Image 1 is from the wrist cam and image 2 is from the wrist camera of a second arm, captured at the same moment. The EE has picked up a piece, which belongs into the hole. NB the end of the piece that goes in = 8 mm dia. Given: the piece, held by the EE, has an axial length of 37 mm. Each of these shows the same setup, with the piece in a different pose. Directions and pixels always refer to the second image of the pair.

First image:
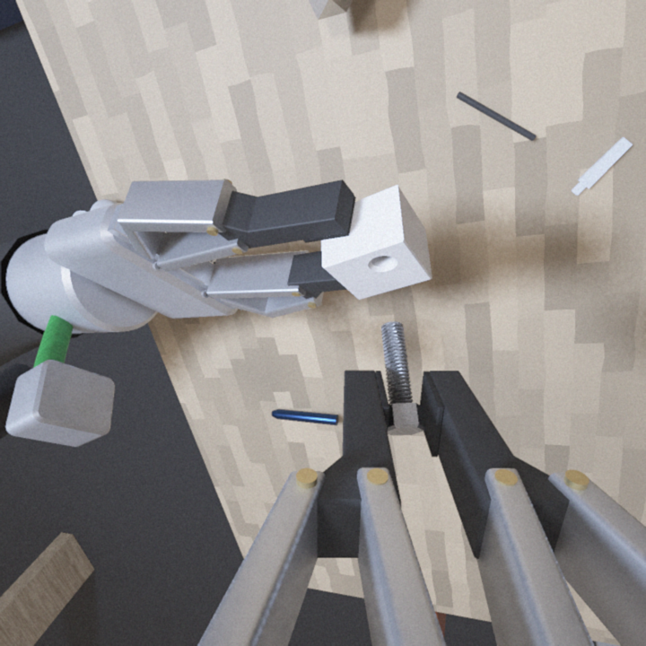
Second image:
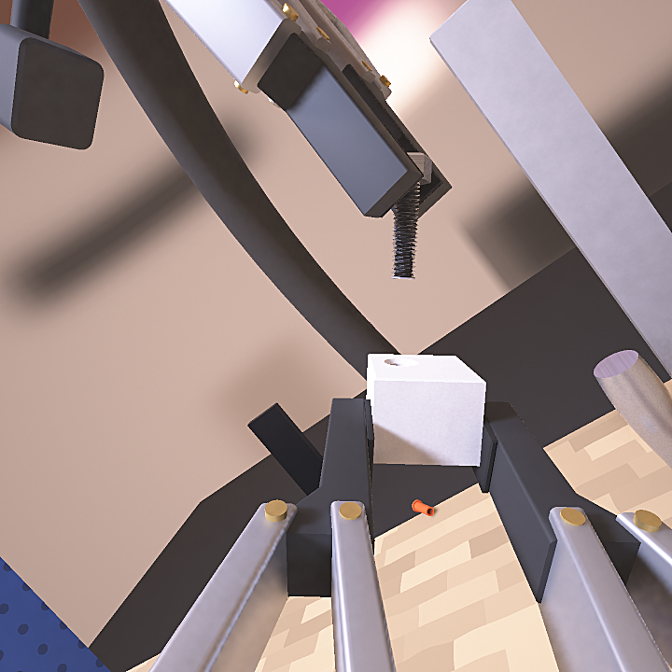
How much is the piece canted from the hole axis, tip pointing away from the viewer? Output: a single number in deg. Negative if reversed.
-1
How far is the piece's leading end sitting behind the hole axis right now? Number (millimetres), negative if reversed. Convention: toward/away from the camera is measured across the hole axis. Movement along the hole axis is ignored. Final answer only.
2
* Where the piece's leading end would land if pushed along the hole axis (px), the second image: (399, 360)
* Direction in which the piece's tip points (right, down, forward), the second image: [-0.02, 0.99, 0.14]

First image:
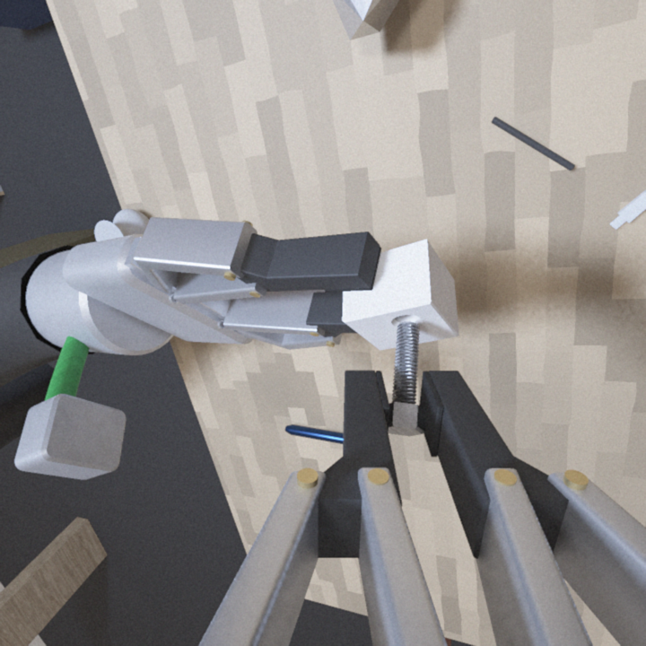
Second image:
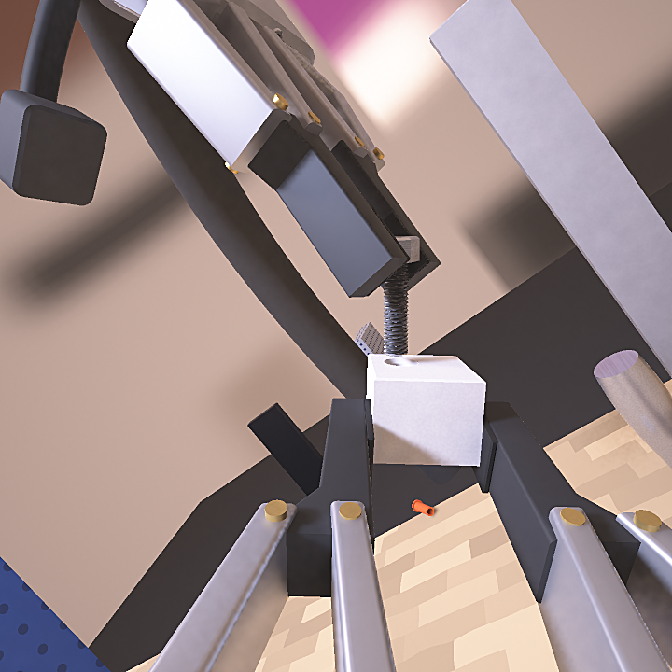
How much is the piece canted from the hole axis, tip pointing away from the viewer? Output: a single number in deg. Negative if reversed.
5
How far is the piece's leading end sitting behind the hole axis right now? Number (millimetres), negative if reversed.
1
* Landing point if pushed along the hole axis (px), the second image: (395, 361)
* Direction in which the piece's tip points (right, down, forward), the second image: [0.03, 0.97, 0.24]

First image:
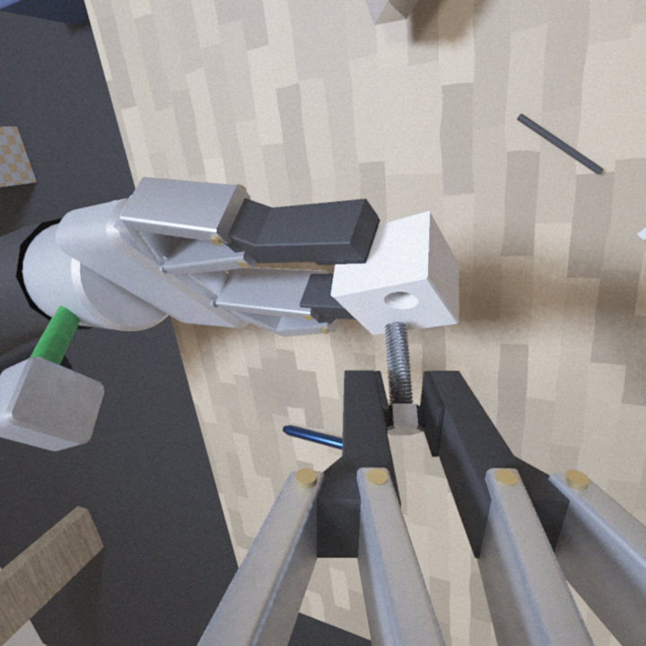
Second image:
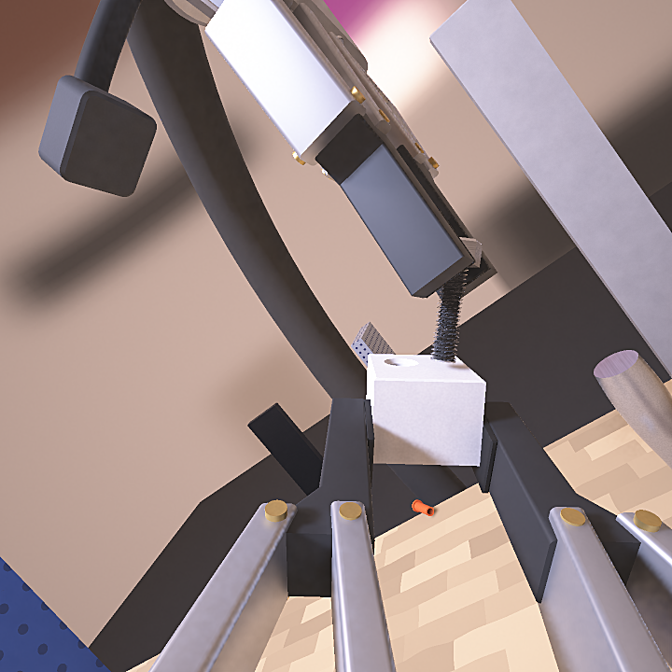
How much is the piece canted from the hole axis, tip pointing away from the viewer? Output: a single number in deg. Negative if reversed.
-6
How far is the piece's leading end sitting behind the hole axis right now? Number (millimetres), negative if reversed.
-5
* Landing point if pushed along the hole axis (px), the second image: (442, 368)
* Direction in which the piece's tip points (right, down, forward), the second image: [-0.11, 0.99, 0.07]

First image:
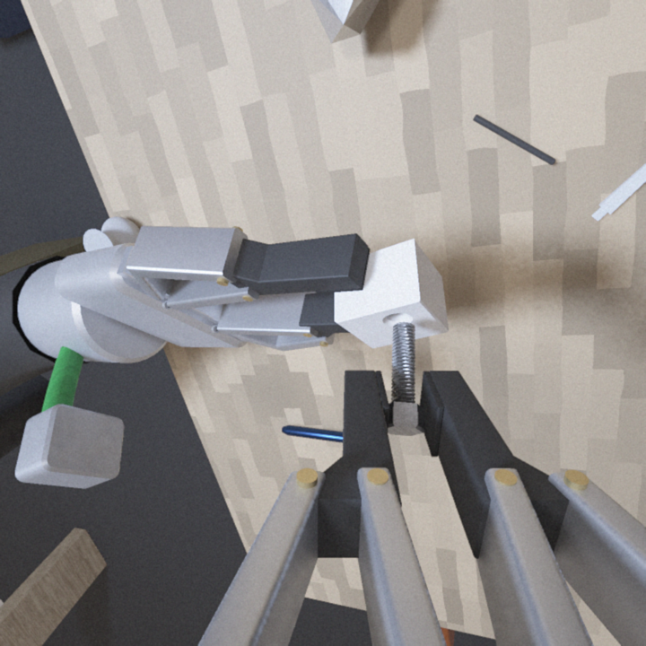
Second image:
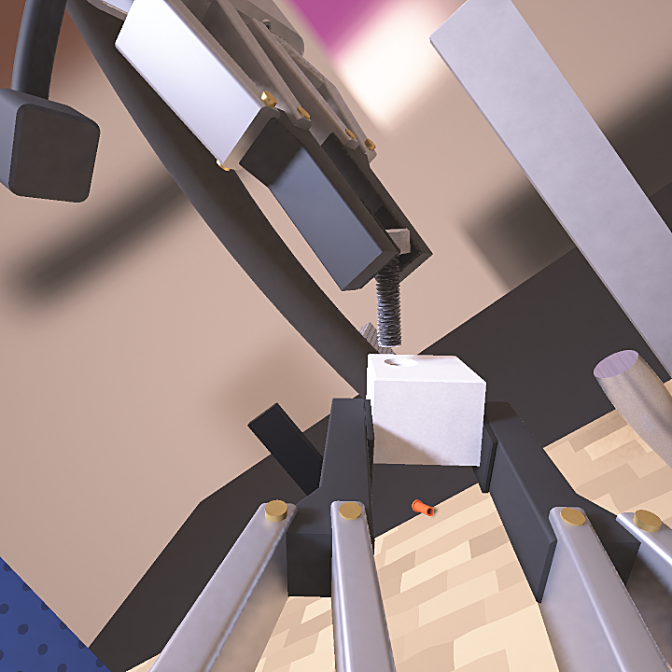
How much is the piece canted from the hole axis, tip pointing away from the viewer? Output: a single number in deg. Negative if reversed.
4
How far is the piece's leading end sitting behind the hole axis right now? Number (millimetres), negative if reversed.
3
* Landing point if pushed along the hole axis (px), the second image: (389, 359)
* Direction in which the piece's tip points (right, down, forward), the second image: [0.06, 0.97, 0.22]

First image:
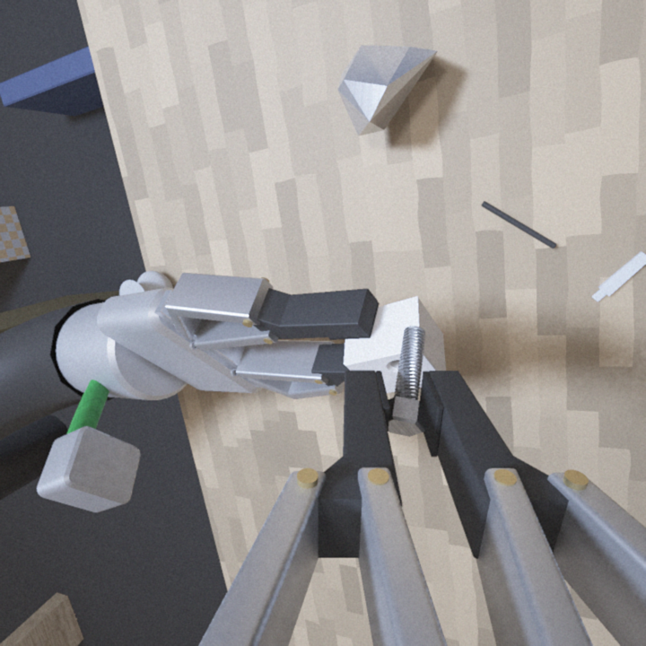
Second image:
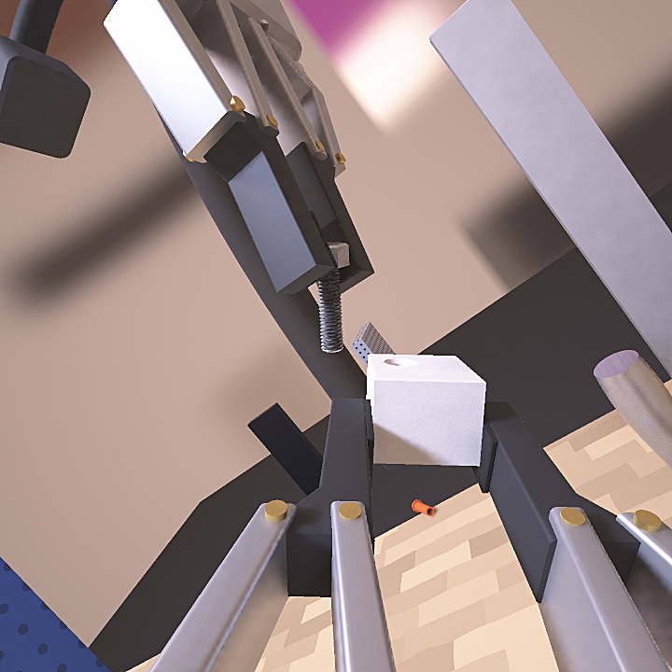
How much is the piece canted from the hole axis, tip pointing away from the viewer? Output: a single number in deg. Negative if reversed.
7
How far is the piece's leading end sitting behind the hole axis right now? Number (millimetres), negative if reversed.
14
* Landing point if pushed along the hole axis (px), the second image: (332, 350)
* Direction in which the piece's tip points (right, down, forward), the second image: [0.05, 0.96, 0.29]
